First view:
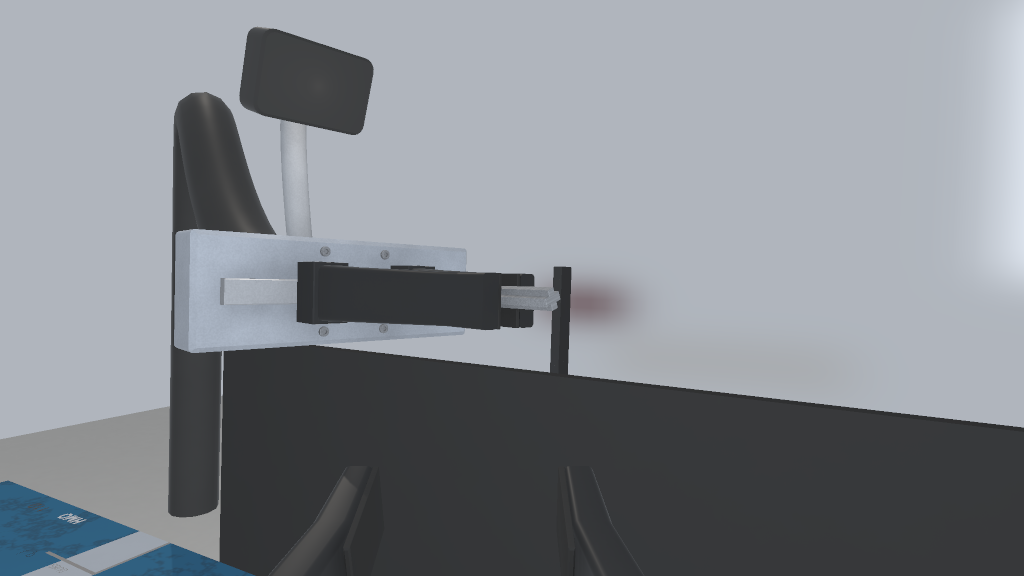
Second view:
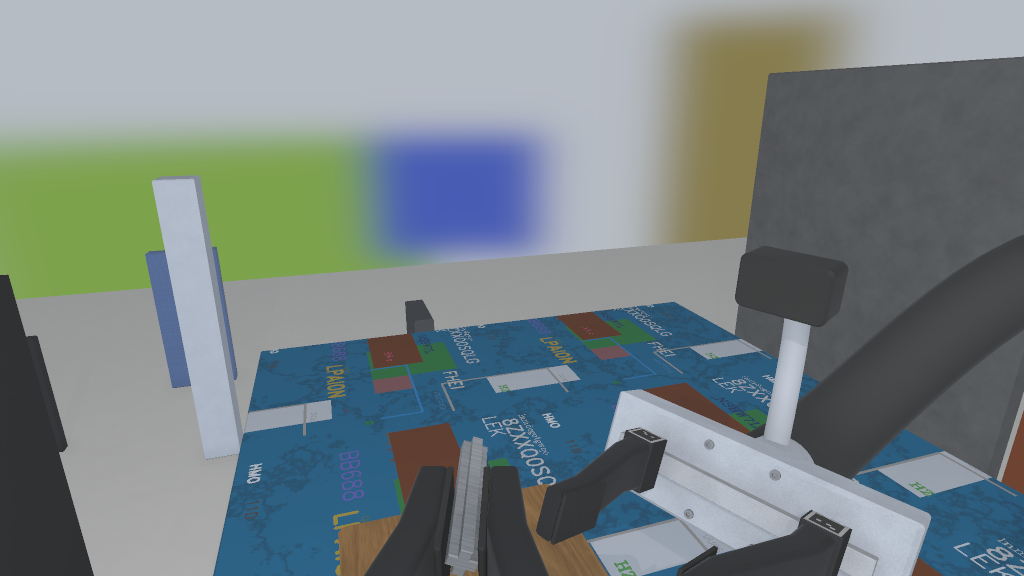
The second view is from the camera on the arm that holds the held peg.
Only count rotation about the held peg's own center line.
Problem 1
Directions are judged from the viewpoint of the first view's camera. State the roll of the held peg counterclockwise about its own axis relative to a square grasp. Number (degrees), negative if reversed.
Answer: 20.0
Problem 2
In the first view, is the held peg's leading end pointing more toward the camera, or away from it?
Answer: Toward
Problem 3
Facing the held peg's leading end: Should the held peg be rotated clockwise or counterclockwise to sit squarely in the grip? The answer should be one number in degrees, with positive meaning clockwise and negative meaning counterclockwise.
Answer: 20.0
